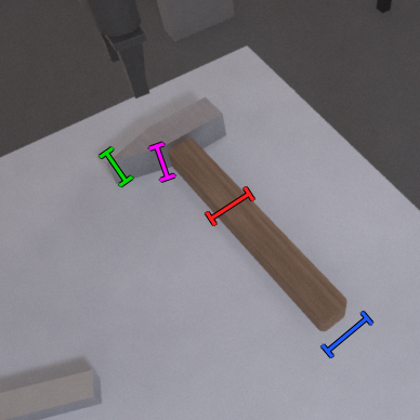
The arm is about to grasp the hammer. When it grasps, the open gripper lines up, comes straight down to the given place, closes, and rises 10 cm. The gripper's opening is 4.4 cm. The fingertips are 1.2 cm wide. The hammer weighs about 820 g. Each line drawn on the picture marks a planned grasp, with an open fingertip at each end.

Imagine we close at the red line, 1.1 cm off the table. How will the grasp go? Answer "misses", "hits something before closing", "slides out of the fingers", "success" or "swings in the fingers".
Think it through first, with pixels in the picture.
Open fingertips: (210, 218) and (249, 193)
Way in: clear.
The fingers overlap it by 1.2 cm from their tips.
Width at the pads: 2.7 cm
Once gripped, the pads press on it head-on.
Weight: about 820 g
Center of mass: (183, 147), 8.7 cm horizontally from the middle of where it's gripped
That's more twist than the pads can resist.
Answer: swings in the fingers
